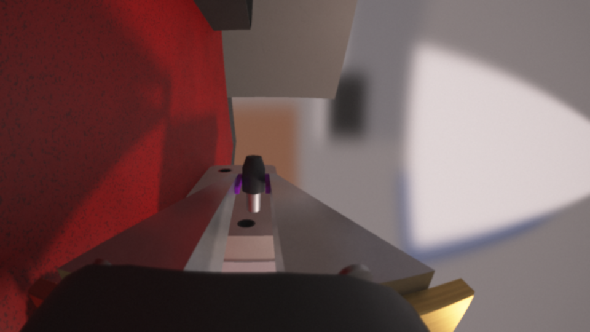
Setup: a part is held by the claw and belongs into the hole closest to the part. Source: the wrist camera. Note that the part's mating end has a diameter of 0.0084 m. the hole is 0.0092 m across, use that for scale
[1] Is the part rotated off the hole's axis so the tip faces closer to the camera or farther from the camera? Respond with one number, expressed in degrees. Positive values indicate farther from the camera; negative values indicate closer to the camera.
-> -1
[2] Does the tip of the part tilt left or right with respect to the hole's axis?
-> Left
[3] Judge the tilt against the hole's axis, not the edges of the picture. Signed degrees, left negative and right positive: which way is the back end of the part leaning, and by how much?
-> +2°
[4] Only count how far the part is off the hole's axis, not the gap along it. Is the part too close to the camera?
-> Yes.
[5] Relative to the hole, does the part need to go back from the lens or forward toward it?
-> Back from the lens, 5 mm.
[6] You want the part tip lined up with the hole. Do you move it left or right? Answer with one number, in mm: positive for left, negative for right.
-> 5
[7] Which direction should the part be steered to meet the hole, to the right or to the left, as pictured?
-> It should be steered to the left.
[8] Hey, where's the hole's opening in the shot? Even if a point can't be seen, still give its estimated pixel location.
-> [246, 223]
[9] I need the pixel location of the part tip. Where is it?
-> [253, 211]
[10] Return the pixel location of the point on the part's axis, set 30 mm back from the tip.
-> [253, 164]
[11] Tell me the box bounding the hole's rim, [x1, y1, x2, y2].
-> [239, 220, 253, 226]
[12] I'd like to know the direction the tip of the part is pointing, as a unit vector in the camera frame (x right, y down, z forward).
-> [-0.06, 0.97, 0.24]
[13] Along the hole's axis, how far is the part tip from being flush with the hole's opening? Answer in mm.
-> 11 mm
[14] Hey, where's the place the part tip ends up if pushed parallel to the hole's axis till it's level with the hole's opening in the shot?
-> [253, 226]
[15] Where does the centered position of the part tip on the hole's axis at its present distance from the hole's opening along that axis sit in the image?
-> [245, 208]
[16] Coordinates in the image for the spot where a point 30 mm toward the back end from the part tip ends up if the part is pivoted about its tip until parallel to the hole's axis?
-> [251, 164]
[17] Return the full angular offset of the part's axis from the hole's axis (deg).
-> 2°
